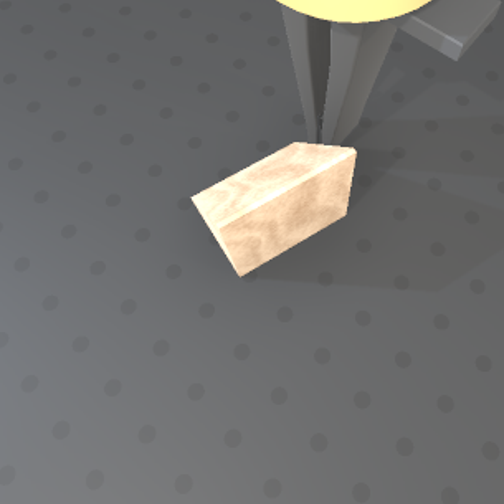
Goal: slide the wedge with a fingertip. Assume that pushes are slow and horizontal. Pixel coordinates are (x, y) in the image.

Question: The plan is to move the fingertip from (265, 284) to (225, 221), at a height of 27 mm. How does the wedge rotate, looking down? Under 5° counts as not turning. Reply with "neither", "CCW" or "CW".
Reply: CW
